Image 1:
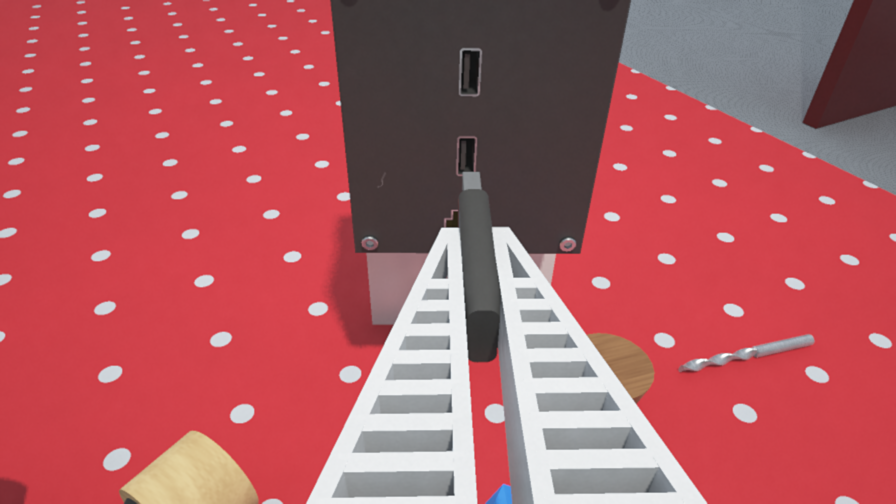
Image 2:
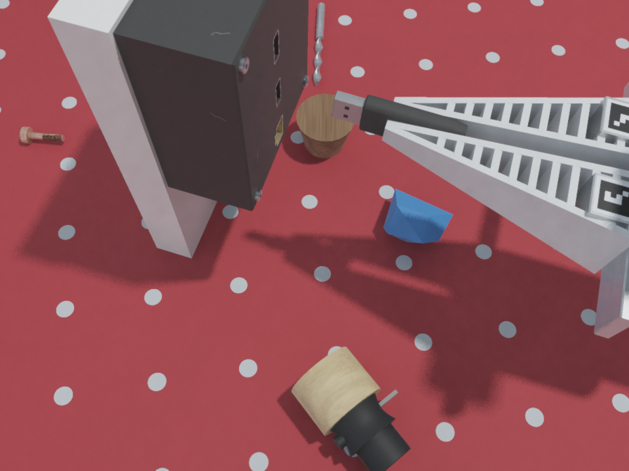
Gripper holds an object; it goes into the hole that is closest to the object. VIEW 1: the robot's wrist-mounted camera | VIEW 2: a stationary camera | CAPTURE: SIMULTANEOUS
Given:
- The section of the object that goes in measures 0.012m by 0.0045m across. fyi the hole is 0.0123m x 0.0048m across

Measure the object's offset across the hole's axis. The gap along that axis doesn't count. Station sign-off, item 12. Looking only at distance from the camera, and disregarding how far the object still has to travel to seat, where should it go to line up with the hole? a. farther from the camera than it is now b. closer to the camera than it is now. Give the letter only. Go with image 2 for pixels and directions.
a
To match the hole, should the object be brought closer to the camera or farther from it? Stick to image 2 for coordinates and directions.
Farther
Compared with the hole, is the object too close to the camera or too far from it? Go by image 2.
Too close
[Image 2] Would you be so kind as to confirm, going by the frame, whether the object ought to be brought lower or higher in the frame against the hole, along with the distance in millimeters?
Lower, 2 mm
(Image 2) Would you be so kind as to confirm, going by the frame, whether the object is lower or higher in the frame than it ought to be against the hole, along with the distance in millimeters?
Higher, 2 mm
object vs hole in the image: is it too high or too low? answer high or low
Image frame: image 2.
high
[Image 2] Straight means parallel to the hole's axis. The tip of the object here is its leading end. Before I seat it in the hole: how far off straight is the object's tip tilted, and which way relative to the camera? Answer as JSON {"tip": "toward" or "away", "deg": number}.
{"tip": "toward", "deg": 2}
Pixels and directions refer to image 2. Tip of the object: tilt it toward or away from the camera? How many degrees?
Away, 2°
